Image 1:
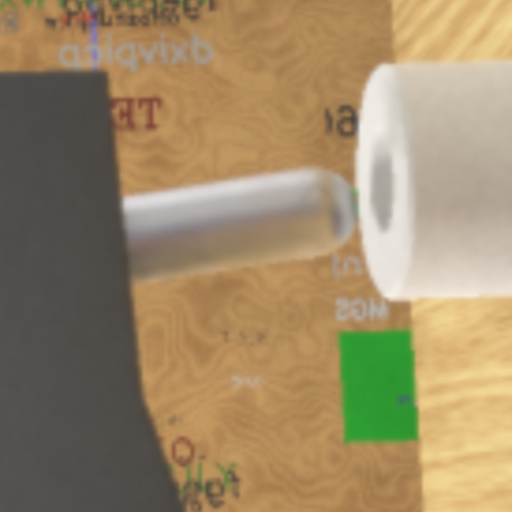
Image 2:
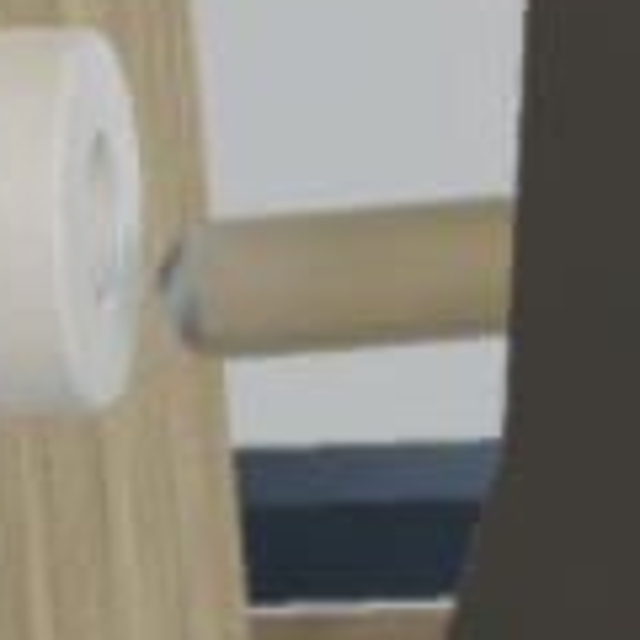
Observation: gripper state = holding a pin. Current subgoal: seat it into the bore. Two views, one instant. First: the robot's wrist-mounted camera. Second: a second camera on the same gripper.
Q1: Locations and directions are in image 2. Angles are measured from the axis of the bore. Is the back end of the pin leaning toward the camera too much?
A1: Yes
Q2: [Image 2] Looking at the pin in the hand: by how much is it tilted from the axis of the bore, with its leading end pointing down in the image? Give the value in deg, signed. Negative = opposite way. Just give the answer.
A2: 3
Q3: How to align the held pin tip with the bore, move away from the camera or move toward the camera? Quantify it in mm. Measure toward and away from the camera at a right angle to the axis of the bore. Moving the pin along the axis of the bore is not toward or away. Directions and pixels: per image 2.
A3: away, 1 mm
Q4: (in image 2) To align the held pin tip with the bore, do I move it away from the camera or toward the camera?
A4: away
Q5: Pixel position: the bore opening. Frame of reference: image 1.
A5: [381, 181]
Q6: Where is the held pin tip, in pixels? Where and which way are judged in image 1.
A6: [355, 204]
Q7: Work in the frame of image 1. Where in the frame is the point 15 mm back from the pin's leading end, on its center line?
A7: [157, 236]
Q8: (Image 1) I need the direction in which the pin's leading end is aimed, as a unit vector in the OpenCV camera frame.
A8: [0.99, -0.16, -0.06]
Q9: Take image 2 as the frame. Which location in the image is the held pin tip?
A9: [160, 295]
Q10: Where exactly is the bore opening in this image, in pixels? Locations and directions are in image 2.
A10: [104, 219]
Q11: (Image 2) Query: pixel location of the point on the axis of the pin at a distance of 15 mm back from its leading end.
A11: [475, 267]
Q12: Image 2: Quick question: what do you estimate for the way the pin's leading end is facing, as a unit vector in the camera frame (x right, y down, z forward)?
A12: [-0.99, 0.09, 0.11]
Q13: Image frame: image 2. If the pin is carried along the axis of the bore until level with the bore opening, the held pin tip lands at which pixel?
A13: [101, 297]
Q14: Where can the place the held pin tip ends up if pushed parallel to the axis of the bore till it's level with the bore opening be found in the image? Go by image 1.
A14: [391, 203]
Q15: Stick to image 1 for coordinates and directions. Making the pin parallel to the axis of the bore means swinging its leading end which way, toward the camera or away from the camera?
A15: away
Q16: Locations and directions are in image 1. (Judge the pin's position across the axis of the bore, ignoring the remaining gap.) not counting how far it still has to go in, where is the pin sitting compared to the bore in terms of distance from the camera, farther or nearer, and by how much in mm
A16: nearer, 3 mm
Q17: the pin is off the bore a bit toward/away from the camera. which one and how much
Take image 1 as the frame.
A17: toward, 3 mm
